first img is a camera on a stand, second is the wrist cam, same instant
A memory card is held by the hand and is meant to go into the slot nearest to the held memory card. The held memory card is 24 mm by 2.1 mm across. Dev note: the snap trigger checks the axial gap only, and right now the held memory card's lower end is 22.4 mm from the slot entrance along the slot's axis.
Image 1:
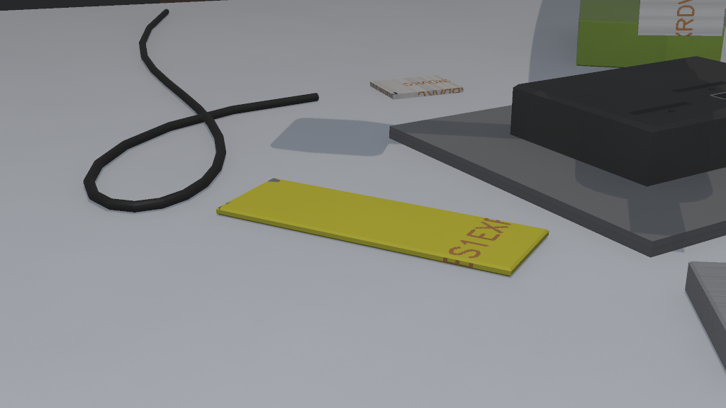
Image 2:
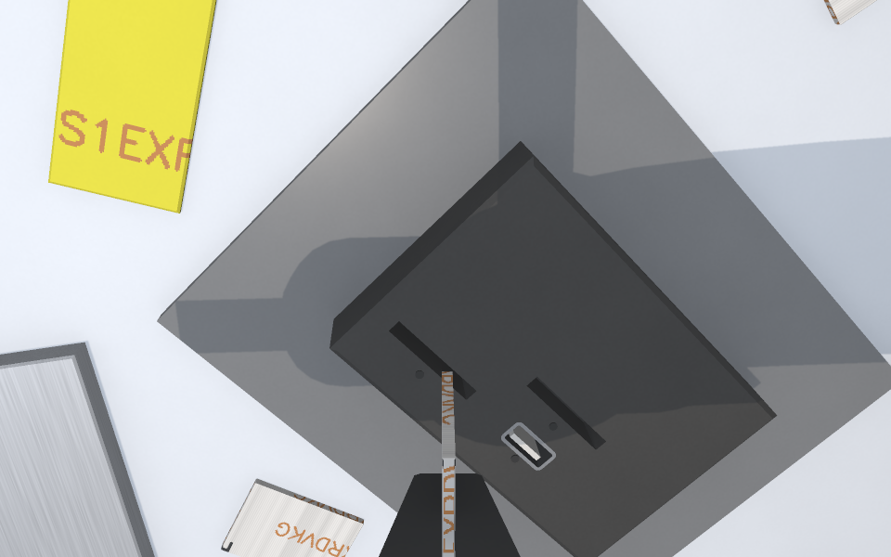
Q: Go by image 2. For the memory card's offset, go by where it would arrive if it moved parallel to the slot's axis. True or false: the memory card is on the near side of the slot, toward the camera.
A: False
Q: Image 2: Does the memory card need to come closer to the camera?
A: Yes.
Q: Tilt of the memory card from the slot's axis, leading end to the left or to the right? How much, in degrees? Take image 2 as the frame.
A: Right, 4°
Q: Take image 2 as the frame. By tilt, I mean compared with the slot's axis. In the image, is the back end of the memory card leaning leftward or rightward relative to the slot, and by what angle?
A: Leftward, 4°
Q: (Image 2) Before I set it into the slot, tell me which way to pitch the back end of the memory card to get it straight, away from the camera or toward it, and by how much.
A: Away from the camera by 3°
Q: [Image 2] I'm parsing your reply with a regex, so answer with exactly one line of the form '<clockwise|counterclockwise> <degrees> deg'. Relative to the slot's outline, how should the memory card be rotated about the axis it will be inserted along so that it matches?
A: counterclockwise 44 deg
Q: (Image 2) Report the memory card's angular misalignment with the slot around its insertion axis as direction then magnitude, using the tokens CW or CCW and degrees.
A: CW 44
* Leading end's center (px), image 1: [679, 35]
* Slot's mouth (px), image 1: [660, 108]
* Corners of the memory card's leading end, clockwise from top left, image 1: [637, 33], [721, 34], [722, 36], [637, 35]
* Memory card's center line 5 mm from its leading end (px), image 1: [680, 18]
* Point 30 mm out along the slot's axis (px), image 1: [671, 9]
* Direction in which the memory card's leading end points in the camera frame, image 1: [0.05, 0.91, 0.40]
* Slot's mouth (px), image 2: [433, 361]
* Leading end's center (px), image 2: [447, 425]
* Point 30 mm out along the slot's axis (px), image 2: [442, 432]
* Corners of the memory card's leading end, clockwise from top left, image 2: [441, 371], [452, 371], [451, 477], [441, 477]
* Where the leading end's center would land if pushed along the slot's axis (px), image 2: [439, 373]
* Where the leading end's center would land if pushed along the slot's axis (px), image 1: [670, 107]
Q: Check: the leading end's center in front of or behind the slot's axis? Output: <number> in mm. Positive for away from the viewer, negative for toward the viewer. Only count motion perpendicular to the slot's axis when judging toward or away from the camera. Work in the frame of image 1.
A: 2
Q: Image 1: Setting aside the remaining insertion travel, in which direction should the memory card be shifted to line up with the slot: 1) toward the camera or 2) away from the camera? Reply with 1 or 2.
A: 1
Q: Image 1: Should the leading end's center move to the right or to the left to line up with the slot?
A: Left
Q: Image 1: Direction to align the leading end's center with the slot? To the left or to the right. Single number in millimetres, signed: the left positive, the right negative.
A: 3
